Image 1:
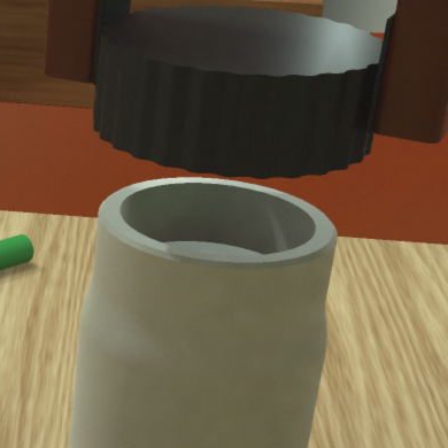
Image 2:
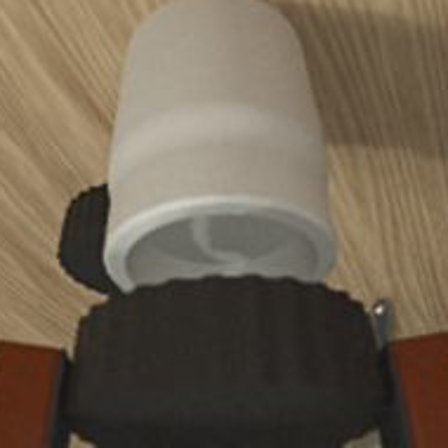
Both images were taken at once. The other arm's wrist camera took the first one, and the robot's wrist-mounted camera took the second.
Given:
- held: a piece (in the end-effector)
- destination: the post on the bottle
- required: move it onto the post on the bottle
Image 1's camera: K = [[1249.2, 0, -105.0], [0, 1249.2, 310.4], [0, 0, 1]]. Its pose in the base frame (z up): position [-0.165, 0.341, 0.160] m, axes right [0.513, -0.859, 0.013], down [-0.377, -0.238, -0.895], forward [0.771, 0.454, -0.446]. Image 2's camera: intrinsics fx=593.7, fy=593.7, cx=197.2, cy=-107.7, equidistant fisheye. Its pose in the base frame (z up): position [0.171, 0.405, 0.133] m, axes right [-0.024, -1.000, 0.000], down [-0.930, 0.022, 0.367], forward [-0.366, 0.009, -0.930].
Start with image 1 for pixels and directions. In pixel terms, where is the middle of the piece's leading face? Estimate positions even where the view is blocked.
(228, 131)
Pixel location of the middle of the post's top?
(216, 216)
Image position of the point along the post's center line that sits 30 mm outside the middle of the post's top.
(236, 68)
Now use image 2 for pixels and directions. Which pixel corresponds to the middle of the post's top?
(221, 269)
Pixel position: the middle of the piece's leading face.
(224, 344)
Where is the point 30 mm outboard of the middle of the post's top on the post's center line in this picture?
(226, 406)
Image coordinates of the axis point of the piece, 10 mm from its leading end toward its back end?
(226, 392)
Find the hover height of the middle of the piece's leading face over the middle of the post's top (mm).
17.5
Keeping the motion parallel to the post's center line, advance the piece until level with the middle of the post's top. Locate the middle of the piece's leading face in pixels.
(221, 268)
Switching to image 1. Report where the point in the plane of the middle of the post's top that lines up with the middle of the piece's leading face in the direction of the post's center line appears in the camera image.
(217, 215)
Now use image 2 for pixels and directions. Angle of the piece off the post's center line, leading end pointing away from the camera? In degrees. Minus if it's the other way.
0
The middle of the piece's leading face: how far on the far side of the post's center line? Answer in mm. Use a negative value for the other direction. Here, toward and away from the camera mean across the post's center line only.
-0.5
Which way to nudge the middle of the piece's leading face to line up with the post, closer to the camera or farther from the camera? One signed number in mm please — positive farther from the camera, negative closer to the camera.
0.5
